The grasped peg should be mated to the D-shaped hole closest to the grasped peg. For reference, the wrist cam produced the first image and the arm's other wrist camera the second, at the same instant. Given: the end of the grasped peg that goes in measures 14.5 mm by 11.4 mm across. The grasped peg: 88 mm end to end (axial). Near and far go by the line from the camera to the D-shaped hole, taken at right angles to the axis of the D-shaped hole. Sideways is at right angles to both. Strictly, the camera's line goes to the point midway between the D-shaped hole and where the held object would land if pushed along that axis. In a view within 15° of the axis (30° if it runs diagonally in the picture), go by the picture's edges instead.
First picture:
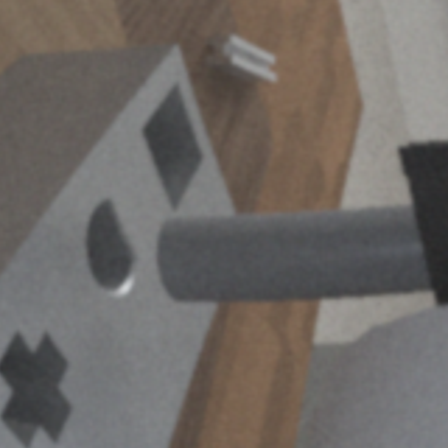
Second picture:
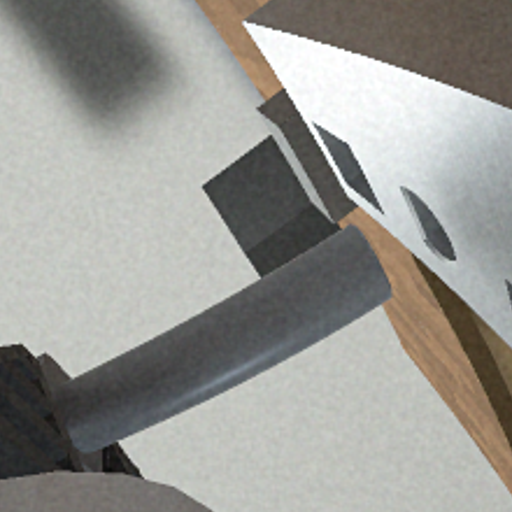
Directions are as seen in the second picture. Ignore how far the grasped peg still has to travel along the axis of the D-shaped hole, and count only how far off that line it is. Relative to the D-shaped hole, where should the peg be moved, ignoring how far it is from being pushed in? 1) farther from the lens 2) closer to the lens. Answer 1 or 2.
1
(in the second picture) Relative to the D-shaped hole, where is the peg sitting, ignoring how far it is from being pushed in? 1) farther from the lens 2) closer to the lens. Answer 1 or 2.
2
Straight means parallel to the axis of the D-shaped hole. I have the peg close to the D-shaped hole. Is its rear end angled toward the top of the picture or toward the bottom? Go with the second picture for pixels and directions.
Top
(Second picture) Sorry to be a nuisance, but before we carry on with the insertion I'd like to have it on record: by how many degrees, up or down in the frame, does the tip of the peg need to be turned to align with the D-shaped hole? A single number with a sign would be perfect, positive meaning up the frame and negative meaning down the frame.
+5°
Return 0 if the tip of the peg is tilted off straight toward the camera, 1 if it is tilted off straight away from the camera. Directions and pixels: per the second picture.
0
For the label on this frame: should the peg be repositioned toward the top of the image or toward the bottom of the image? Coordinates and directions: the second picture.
Bottom
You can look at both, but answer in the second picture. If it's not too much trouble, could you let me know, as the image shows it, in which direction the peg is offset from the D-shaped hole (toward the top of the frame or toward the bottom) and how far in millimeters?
Toward the top of the frame, 1 mm
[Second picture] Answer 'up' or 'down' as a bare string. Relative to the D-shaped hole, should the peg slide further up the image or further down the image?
down
